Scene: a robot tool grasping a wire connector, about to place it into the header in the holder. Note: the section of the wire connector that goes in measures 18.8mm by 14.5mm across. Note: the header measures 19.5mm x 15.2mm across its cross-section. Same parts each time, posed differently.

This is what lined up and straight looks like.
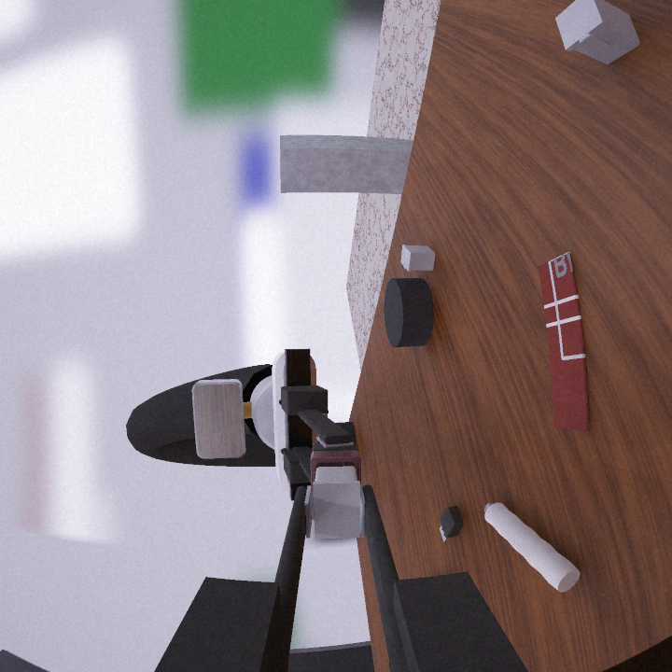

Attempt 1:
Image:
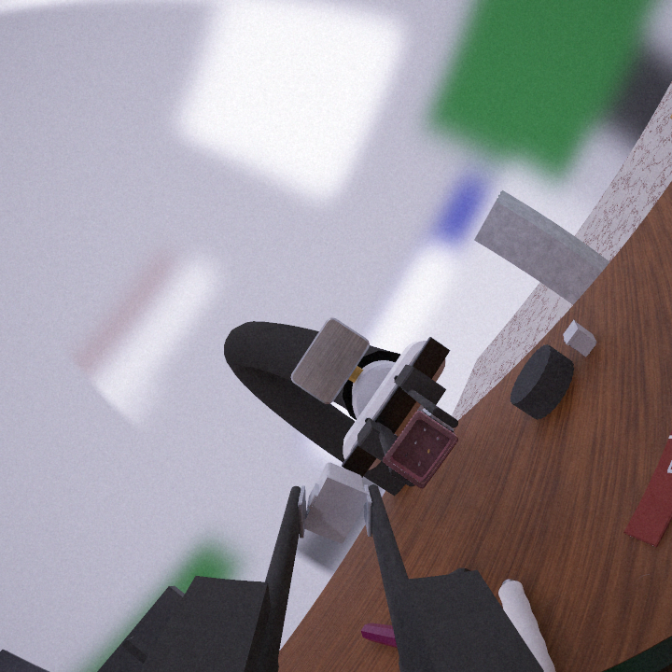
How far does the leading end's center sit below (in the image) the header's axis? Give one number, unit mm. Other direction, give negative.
14.9
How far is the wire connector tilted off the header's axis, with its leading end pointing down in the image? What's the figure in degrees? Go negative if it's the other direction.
-8.6
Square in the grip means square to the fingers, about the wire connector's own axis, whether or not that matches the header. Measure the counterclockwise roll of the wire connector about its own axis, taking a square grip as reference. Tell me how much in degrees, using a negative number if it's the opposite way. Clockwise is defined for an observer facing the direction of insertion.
-26.2
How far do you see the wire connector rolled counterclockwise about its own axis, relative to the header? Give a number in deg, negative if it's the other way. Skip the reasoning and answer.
9.0
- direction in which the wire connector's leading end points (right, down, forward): [-0.01, 0.02, 1.00]
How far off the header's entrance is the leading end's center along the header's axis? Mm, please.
Hard to tell from nearly end-on: roughly 0 to 15 mm. A side view would help.

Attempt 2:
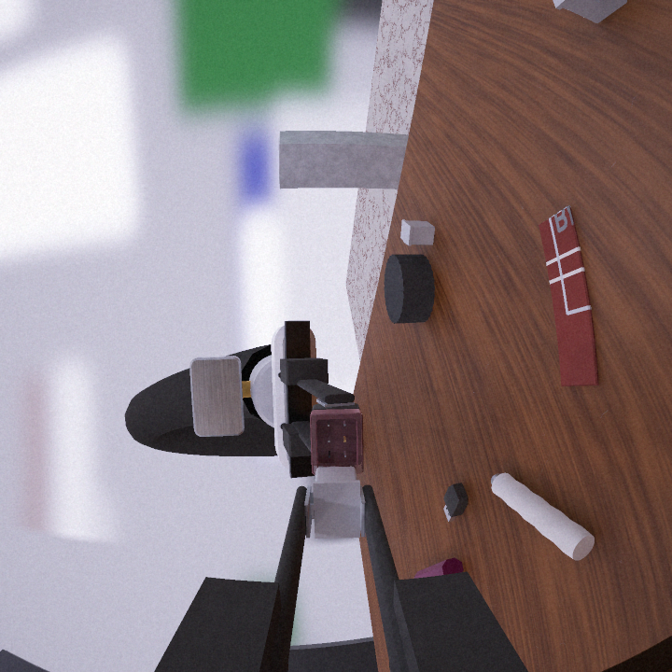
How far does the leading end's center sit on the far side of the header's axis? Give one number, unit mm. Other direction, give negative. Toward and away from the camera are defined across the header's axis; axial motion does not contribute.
17.7
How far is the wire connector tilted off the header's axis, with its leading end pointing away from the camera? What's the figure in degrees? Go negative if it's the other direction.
1.0
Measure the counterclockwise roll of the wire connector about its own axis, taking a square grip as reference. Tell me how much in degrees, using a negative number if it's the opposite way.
0.0
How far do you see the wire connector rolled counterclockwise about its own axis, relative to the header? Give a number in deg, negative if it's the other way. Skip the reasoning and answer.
-0.3
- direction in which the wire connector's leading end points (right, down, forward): [-0.01, 0.03, 1.00]
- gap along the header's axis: 0.3 mm

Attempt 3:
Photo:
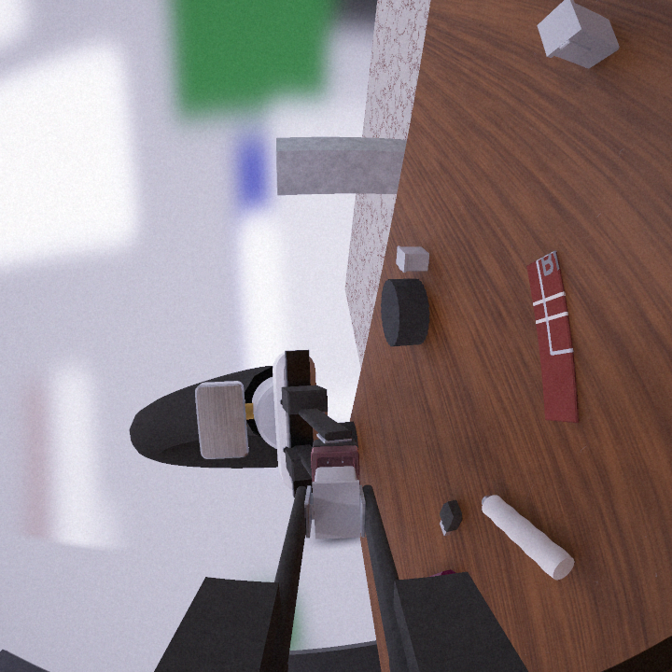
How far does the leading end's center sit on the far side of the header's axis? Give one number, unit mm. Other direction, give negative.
0.1
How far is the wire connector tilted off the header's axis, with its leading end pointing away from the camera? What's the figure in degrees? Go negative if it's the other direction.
0.5
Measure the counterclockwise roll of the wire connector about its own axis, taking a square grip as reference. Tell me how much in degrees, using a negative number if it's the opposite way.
1.2
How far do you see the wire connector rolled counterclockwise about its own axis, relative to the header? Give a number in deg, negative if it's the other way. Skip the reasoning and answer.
0.0
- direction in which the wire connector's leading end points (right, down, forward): [-0.01, 0.03, 1.00]
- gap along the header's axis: 11.1 mm

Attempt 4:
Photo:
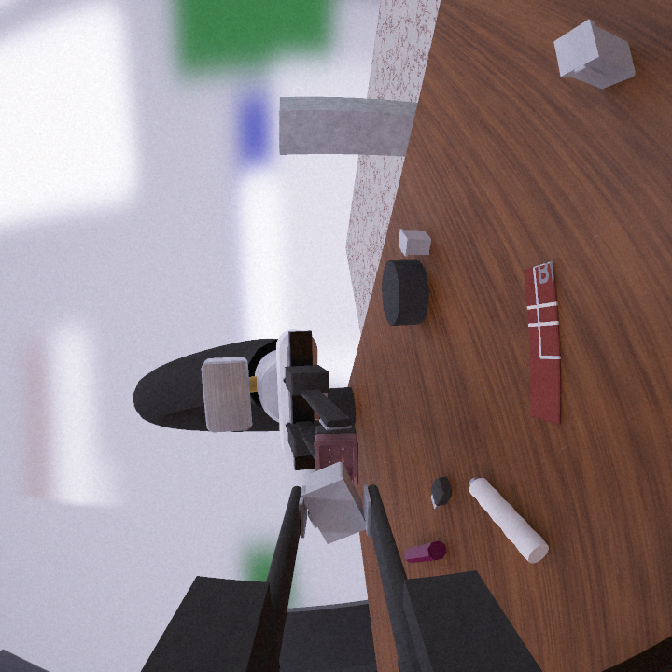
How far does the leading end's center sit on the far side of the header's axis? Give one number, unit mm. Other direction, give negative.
-2.7
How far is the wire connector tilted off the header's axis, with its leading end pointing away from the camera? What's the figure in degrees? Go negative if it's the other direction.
3.9
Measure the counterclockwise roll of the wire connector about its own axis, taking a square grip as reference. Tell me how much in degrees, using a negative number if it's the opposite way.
23.7
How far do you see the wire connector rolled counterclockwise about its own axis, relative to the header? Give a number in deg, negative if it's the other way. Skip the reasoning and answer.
23.7
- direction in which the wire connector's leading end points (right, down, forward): [-0.01, -0.02, 1.00]
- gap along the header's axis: 27.9 mm

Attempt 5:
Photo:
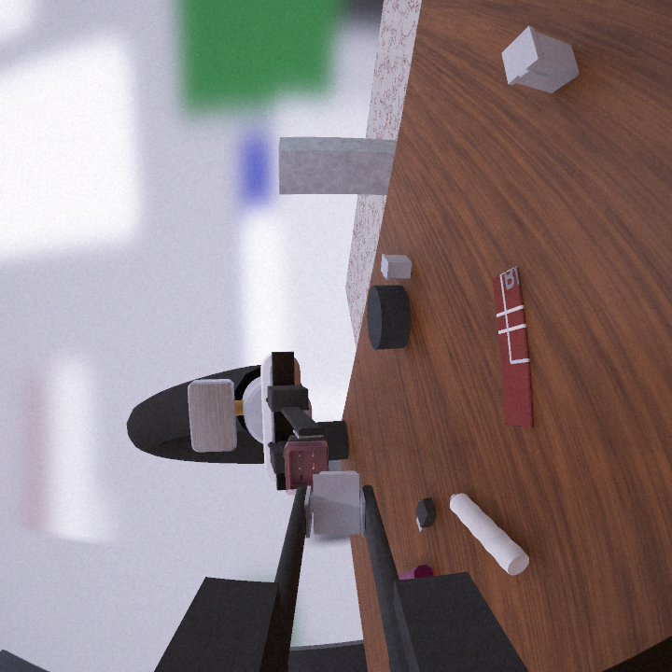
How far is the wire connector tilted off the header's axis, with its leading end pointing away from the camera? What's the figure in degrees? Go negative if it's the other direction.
13.1
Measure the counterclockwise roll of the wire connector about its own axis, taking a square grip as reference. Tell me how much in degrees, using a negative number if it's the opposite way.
-0.3
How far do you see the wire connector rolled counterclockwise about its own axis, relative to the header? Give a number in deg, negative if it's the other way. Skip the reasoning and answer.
0.0
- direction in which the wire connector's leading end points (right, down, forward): [0.04, 0.25, 0.97]
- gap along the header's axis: 27.9 mm
